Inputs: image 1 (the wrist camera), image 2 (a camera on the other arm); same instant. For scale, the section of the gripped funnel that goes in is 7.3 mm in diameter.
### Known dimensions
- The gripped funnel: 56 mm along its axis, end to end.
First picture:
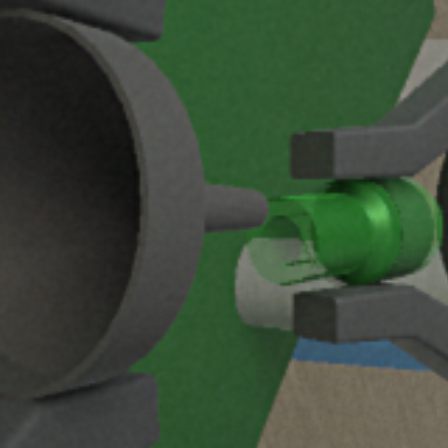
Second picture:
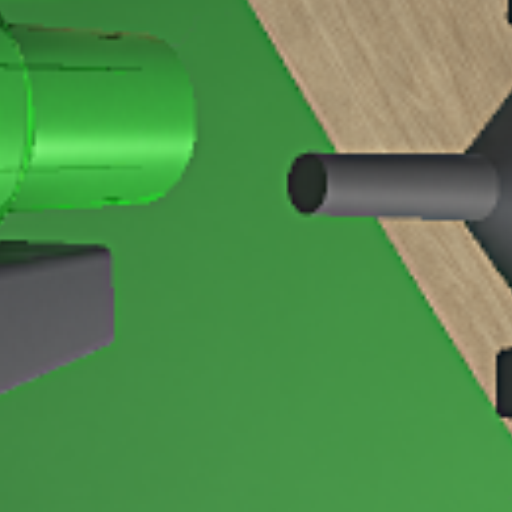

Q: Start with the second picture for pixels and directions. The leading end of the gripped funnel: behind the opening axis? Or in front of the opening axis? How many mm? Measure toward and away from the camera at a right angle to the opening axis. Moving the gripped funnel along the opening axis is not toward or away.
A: In front, 6.1 mm
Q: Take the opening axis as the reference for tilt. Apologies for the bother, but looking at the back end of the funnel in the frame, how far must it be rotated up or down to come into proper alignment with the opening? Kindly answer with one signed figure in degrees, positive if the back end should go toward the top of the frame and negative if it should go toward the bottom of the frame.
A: +3°
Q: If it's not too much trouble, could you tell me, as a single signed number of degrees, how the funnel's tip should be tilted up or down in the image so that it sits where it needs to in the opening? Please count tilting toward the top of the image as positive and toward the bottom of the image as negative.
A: -3°
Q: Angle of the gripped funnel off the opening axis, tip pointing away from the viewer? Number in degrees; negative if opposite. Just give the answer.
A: 10
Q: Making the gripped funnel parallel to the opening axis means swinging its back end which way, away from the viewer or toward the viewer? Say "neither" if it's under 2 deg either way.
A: Away
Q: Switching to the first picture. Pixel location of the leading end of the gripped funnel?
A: [251, 209]
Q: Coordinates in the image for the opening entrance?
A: [281, 241]
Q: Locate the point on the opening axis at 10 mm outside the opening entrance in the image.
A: [244, 245]
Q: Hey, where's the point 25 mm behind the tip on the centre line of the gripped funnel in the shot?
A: [160, 207]
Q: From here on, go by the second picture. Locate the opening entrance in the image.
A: [135, 118]
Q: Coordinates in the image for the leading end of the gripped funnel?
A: [307, 183]
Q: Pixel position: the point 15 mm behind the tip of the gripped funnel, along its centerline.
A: [418, 186]
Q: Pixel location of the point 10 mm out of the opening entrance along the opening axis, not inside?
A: [212, 118]
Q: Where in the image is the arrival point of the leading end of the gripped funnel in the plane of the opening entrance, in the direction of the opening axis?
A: [187, 191]
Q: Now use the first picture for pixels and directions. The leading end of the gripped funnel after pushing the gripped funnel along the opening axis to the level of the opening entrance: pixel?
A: [311, 204]
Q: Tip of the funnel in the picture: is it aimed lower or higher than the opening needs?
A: lower
